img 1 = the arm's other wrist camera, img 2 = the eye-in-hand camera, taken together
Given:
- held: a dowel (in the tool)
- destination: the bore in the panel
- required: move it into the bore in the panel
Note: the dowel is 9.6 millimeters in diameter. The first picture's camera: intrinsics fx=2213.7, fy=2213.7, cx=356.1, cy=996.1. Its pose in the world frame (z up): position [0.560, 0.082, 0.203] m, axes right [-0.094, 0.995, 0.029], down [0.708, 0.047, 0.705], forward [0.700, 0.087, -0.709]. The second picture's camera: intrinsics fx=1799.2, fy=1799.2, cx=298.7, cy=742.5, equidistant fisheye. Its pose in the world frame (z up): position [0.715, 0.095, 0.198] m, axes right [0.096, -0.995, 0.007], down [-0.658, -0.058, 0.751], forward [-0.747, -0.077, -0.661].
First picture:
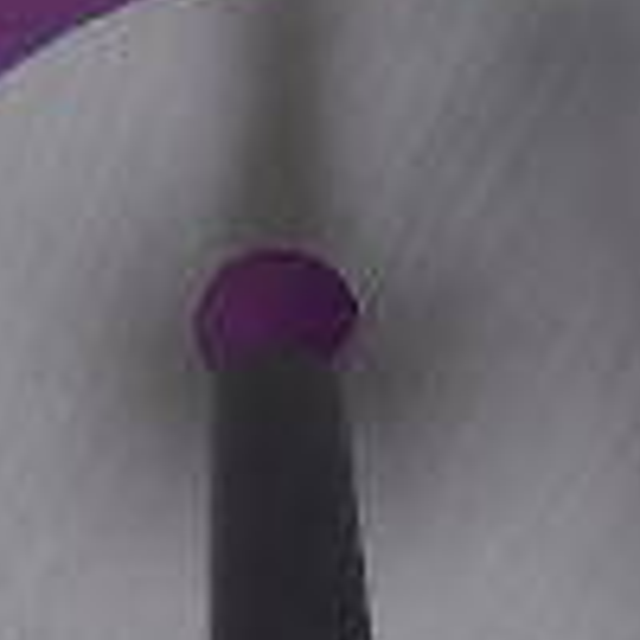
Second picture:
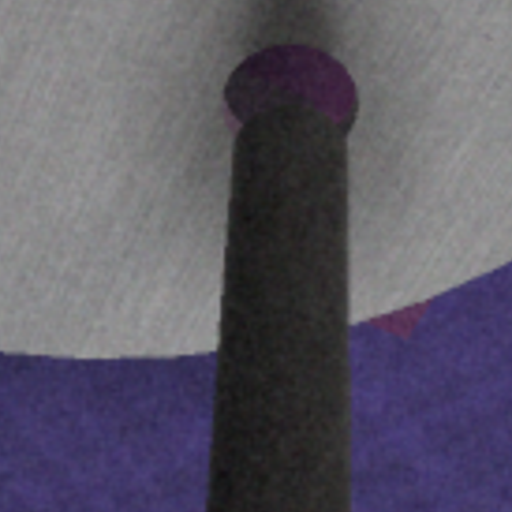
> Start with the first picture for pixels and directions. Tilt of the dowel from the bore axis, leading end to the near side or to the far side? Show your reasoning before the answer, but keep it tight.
If it were straight, the dowel would be seen about 30° from end-on
It's seen about 26° from end-on
Its back end leans 30 - 26 = 4° to the near side, so its leading end points to the far side
=> far side
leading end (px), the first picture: [278, 412]
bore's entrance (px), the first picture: [277, 328]
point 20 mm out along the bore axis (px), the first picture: [278, 477]
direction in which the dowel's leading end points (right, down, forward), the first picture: [-0.05, -0.65, 0.75]
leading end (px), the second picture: [290, 152]
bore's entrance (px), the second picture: [290, 104]
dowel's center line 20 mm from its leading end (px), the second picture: [285, 299]
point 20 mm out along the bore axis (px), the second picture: [290, 222]
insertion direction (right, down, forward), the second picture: [-0.01, -0.75, 0.66]
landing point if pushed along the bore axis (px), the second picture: [290, 95]
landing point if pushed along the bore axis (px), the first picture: [277, 339]
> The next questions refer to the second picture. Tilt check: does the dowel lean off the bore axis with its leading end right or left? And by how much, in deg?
1 deg right
